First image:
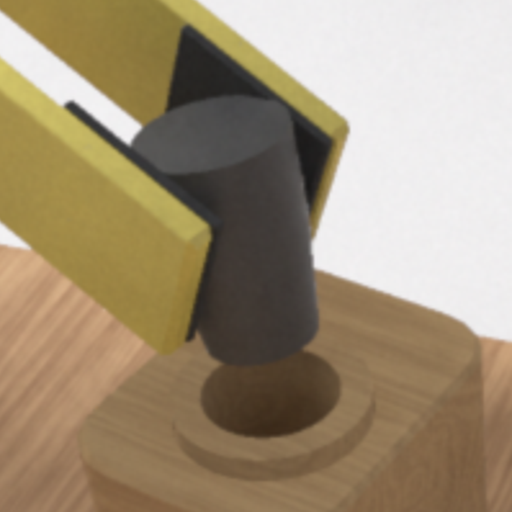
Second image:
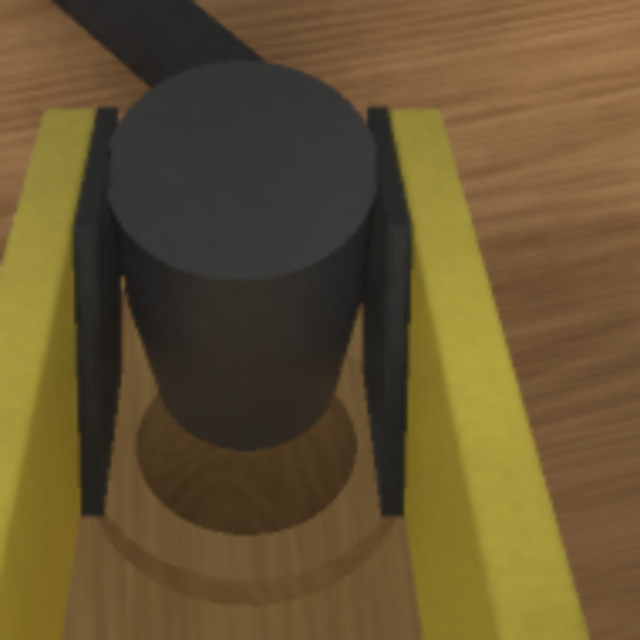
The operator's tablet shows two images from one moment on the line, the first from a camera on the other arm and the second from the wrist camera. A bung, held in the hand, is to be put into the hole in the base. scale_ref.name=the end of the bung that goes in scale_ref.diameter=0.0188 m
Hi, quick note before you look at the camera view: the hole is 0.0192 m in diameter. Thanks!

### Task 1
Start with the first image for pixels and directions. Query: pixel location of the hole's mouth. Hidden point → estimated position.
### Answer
[270, 391]

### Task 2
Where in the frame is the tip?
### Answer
[262, 333]

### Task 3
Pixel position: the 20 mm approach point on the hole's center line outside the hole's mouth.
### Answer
[252, 268]

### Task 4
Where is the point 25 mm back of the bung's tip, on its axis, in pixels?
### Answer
[216, 158]

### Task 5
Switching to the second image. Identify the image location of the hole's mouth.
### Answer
[246, 442]

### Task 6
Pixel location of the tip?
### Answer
[247, 369]

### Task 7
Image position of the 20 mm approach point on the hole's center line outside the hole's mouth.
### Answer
[246, 287]

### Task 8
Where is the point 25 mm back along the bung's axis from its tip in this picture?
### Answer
[242, 192]

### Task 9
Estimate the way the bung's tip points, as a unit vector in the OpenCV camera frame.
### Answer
[0.02, 0.64, 0.77]

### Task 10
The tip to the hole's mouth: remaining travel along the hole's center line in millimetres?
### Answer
9.8 mm

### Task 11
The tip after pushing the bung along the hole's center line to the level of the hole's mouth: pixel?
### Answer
[246, 442]

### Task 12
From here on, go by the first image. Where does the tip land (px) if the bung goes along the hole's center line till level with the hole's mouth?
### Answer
[270, 391]

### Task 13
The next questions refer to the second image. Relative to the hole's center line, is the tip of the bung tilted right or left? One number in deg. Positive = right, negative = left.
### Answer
1

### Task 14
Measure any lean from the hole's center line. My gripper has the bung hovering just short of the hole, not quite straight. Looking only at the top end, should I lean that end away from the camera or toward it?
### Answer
Away from the camera.

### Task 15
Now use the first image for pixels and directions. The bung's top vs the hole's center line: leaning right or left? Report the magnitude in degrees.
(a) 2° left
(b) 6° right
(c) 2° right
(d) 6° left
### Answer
d
